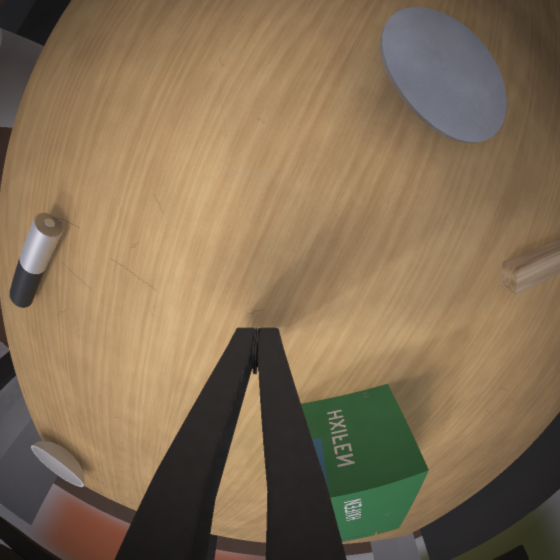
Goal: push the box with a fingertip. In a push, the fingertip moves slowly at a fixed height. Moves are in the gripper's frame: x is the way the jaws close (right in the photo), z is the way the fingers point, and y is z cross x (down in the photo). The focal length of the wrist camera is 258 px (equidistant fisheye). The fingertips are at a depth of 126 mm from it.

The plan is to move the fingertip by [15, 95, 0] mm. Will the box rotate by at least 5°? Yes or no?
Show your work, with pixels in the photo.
The push goes from [257, 337] to [283, 445].
In the photo, it goes mostly down.
The center of mass is at [347, 482]. Projected to the push's height, it's at [342, 456].
The push's line passes left of the center of mass.
Pushing down, left of the center of mass, turns it counterclockwise.
Answer: Yes
